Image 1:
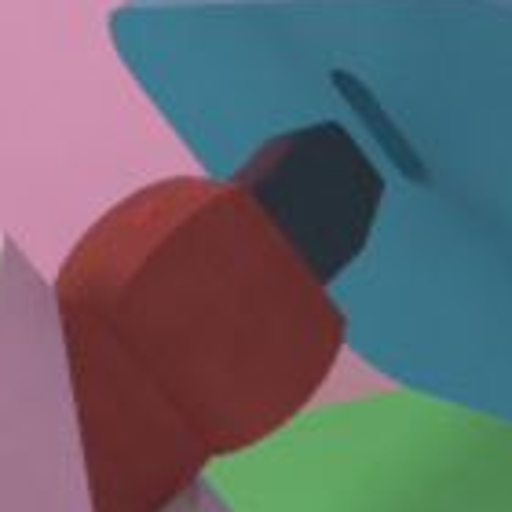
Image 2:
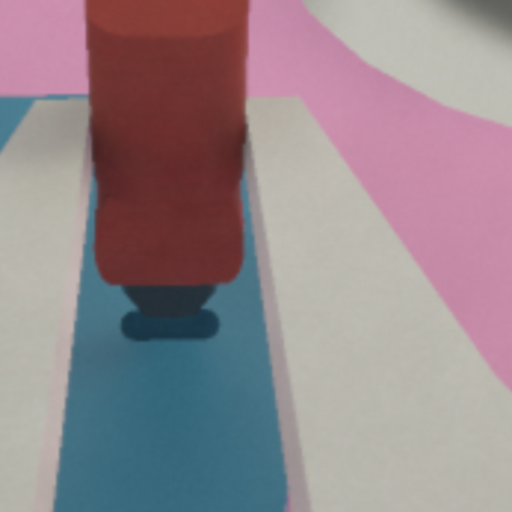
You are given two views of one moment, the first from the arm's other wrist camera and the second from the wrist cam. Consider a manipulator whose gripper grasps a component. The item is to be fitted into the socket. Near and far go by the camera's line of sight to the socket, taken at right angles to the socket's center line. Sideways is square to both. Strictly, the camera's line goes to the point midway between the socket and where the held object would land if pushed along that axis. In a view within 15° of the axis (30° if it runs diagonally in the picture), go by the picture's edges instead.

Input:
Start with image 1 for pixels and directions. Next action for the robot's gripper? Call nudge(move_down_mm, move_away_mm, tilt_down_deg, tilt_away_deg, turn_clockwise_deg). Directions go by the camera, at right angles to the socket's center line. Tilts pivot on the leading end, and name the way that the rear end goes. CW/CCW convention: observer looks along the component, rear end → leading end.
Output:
nudge(0.0, 0.0, 0, 0, 0)
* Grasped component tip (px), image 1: [356, 153]
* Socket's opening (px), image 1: [381, 128]
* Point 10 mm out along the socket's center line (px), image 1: [291, 217]
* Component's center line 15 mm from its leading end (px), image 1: [218, 289]
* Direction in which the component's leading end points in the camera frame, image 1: [0.73, -0.64, 0.25]
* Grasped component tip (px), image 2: [169, 309]
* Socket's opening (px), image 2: [170, 324]
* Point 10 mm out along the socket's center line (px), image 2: [169, 269]
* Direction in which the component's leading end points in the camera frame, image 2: [-0.01, 0.81, 0.59]
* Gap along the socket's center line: 2.8 mm
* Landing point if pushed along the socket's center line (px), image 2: [170, 324]
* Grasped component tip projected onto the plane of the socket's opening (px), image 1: [381, 128]
